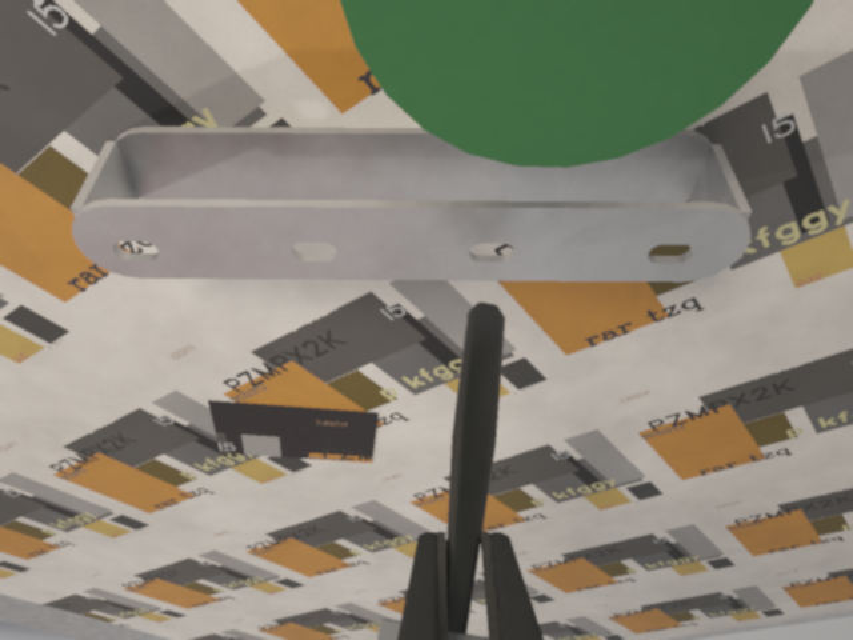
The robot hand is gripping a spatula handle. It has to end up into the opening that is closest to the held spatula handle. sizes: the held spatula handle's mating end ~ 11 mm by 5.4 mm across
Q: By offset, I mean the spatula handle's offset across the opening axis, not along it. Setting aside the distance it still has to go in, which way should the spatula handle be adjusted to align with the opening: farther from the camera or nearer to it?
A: Nearer
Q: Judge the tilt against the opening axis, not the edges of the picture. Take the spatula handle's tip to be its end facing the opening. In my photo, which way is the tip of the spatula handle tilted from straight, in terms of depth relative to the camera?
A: Away from the camera
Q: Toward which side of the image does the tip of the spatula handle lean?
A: Right
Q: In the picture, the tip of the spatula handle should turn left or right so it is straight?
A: left
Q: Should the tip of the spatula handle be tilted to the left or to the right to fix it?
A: The tip should be tilted to the left.
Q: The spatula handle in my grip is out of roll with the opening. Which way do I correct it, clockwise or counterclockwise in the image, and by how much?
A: Counterclockwise, by 8°.
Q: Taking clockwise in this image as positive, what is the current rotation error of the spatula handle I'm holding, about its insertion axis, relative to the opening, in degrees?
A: +8°
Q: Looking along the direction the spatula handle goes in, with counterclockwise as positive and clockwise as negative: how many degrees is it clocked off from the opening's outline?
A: -8°
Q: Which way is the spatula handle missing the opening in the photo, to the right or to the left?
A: It's missing it to the left.
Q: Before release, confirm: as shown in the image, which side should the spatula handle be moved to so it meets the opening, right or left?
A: Right
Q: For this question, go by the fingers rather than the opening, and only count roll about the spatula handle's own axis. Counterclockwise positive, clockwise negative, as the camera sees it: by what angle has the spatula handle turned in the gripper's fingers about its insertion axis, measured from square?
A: -8°
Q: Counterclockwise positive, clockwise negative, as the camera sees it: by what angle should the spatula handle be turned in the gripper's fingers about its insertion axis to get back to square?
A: 8°
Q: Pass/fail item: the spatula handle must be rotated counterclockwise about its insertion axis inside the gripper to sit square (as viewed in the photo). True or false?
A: True
